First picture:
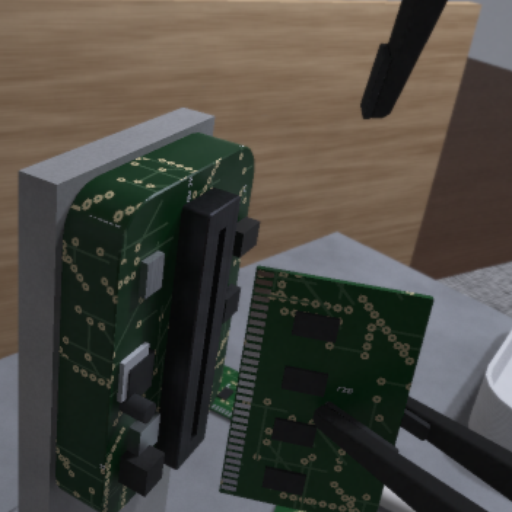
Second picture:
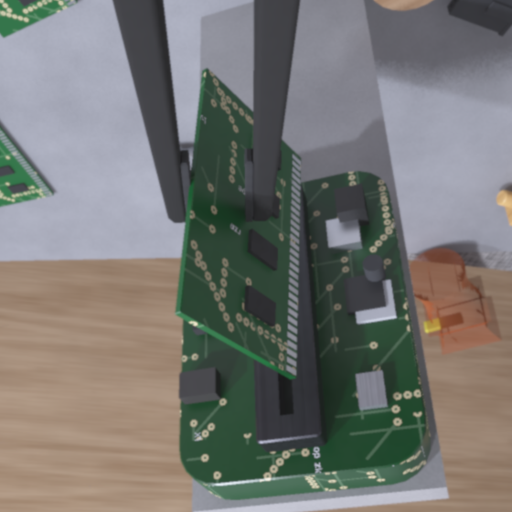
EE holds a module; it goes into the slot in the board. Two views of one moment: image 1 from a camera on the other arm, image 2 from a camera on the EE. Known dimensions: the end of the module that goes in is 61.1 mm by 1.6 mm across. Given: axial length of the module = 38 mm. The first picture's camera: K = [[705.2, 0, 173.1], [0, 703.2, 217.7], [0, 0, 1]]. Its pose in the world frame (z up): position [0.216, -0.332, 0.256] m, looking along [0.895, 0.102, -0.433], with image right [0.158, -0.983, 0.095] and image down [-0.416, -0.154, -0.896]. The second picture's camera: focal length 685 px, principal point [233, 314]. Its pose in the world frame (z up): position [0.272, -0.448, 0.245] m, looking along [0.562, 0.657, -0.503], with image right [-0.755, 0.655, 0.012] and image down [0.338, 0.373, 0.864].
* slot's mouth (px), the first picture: [207, 341]
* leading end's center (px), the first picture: [236, 385]
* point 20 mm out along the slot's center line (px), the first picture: [280, 374]
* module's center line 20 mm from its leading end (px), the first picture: [323, 402]
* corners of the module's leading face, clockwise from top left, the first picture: [256, 269], [220, 484], [219, 489], [255, 272]
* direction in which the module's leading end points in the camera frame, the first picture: [-0.98, -0.17, 0.14]
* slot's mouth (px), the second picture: [280, 299]
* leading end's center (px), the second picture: [296, 259]
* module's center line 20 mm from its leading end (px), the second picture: [245, 220]
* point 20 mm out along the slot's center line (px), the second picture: [258, 257]
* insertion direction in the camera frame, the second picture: [0.31, 0.48, 0.82]
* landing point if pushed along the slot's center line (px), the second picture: [308, 286]
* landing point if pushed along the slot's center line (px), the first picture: [190, 364]
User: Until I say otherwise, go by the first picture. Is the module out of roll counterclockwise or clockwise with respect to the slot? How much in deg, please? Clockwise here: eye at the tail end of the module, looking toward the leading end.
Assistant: clockwise, 5.5°
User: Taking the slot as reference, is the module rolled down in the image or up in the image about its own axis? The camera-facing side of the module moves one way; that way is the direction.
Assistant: up
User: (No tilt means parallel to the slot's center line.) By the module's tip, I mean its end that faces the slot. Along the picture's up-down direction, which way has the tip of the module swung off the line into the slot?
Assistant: Downward
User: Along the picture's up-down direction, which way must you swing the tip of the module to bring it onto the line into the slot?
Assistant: Upward
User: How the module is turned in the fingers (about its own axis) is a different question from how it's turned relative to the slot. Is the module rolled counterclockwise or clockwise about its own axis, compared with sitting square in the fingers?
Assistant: clockwise
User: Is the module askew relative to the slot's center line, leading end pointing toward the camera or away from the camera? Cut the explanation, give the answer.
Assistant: toward
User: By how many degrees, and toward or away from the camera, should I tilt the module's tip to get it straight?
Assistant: 16.4 degrees, away from the camera.
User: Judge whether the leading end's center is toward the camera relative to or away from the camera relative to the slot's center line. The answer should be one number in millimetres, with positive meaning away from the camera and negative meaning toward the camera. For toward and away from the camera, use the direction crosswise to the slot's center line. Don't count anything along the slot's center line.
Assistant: -4.2
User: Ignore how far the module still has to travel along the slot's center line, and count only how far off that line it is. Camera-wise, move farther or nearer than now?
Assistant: Farther
